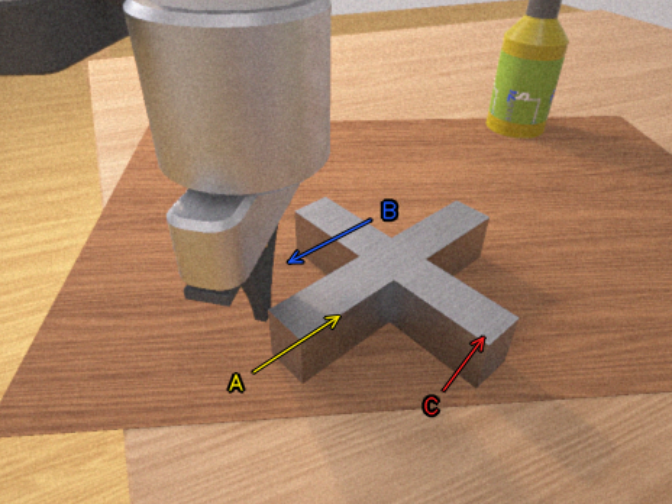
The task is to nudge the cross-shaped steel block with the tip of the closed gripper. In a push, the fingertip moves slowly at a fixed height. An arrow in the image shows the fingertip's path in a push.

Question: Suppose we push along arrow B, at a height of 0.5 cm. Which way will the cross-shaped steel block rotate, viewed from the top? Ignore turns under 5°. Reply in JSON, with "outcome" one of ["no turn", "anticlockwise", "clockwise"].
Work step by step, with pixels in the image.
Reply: The push goes from (370, 220) to (289, 262).
In the image, it goes mostly left.
The center of mass is at (390, 279). Projected to the push's height, it's at (388, 293).
The push's line passes above the center of mass.
Pushing left, above the center of mass, turns it counterclockwise.
Answer: {"outcome": "anticlockwise"}
